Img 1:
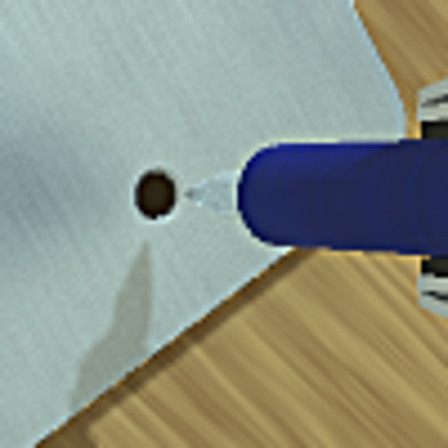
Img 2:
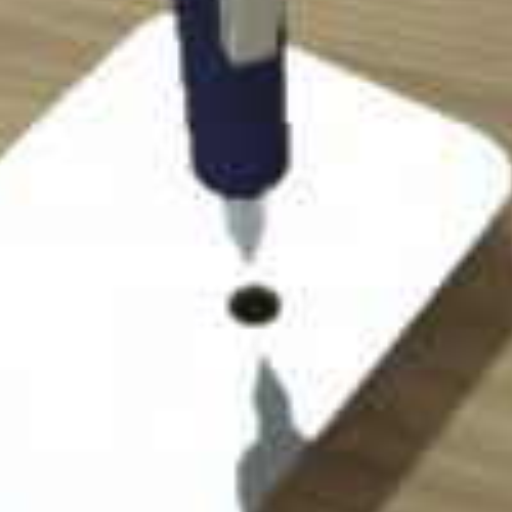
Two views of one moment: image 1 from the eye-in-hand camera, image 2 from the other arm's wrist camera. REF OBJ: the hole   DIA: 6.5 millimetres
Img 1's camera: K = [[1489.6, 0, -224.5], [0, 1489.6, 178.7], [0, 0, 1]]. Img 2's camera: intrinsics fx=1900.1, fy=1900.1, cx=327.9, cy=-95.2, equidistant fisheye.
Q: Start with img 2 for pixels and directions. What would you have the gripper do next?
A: It's lined up and straight, so push it straight in.
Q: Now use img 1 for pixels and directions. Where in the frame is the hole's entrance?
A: (159, 195)
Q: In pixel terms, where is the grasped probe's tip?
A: (187, 193)
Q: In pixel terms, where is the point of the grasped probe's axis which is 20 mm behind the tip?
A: (283, 195)
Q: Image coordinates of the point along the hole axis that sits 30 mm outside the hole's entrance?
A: (298, 198)
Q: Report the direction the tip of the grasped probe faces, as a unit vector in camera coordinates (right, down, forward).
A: [-0.31, 0.00, 0.95]
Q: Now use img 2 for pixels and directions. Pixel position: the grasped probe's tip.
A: (249, 267)
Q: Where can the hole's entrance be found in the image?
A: (254, 304)
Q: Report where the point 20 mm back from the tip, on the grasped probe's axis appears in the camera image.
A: (240, 158)
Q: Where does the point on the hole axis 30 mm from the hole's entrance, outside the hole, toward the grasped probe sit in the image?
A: (239, 143)
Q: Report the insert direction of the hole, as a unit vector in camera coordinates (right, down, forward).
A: [0.03, 0.77, 0.64]
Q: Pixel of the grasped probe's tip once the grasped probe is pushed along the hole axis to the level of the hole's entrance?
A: (252, 303)
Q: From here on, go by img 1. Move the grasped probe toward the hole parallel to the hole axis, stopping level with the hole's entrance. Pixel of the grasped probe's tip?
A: (158, 193)
